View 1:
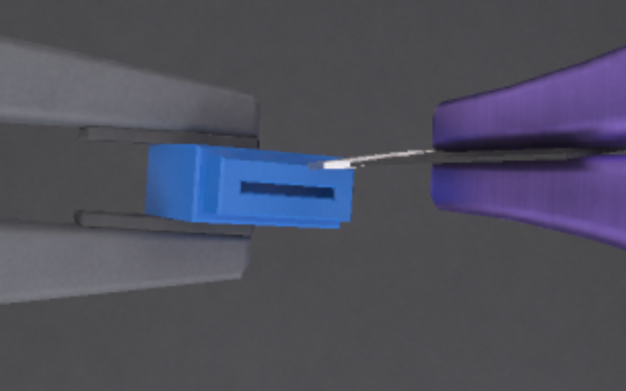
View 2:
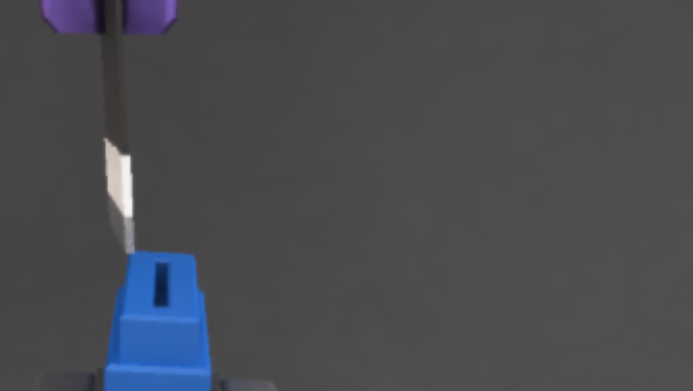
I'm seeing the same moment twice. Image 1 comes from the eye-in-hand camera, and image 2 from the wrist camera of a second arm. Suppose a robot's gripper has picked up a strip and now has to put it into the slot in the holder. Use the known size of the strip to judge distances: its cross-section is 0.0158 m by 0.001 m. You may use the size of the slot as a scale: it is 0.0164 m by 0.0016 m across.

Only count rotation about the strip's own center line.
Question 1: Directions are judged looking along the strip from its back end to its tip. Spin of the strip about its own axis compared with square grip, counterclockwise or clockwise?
counterclockwise
